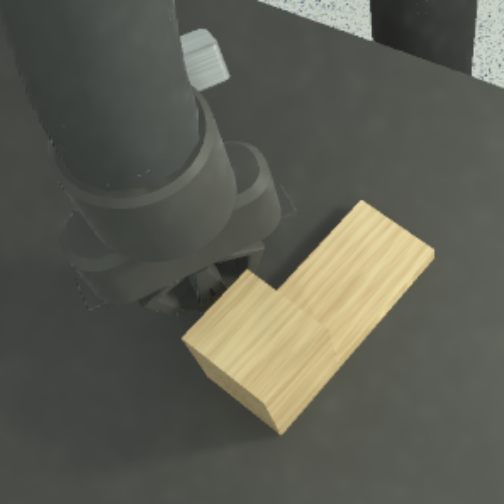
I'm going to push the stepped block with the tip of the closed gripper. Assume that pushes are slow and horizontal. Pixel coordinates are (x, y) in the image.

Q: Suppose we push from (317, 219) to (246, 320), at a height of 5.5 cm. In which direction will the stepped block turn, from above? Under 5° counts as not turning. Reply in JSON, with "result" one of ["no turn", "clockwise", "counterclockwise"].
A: {"result": "counterclockwise"}
